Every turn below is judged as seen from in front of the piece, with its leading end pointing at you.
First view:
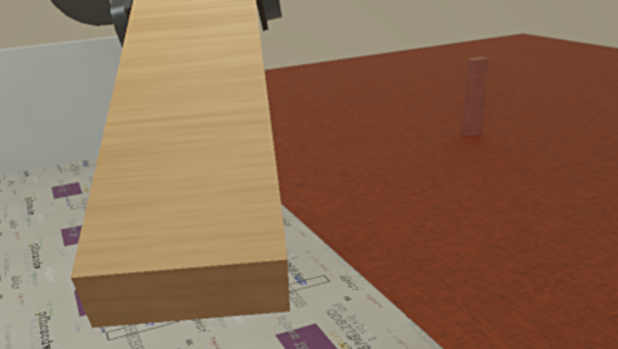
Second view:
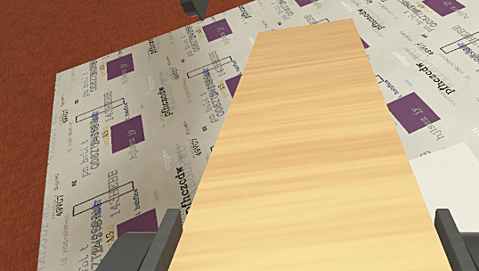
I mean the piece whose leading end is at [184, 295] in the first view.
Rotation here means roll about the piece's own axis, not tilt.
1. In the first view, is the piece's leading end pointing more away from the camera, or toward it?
Toward
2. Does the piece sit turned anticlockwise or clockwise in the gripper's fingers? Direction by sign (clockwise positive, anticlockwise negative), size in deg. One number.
+9
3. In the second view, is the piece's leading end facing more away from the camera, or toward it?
Away
